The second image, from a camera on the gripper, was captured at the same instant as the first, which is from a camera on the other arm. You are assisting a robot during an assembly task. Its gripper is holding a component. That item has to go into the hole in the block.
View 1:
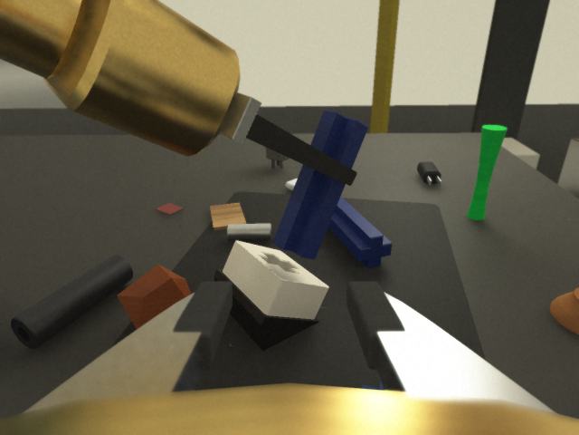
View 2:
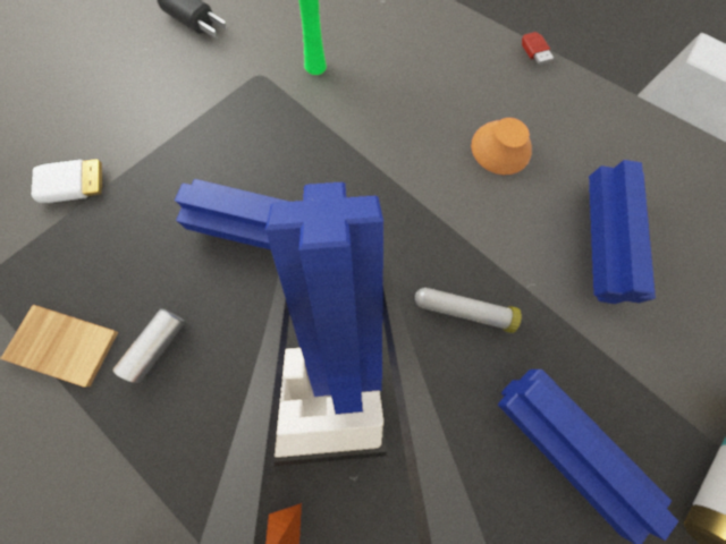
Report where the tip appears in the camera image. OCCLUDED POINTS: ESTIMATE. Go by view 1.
[294, 250]

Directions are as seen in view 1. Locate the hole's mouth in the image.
[279, 262]

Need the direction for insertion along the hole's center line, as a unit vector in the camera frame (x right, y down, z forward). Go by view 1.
[-0.40, 0.91, 0.12]

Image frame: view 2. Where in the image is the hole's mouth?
[314, 386]

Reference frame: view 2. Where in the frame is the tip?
[347, 382]

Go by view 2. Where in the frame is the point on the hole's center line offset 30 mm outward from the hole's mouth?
[308, 355]

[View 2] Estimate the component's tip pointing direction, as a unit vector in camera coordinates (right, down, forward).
[0.03, 0.71, 0.71]

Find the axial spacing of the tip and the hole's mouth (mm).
17.3

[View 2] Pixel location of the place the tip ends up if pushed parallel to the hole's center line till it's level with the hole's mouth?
[348, 399]

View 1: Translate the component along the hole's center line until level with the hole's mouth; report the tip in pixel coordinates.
[284, 271]

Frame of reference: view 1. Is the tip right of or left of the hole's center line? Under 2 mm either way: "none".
right

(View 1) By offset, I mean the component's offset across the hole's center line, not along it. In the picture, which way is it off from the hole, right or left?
right

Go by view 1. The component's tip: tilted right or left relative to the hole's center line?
right

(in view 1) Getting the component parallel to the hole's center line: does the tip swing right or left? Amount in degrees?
3° left

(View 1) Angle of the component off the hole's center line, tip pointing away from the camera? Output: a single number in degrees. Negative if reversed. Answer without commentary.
-1

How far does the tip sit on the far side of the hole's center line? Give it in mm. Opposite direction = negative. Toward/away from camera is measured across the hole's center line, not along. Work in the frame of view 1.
-19.7

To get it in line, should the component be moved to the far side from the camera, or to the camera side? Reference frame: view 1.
To the far side from the camera, 19.7 mm.
